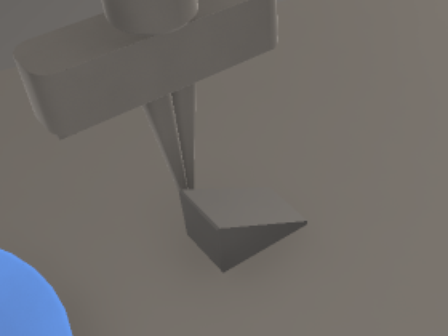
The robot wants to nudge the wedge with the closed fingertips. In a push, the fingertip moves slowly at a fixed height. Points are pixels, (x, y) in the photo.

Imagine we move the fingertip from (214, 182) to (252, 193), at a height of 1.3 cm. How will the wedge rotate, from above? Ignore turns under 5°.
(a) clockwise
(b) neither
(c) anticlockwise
a
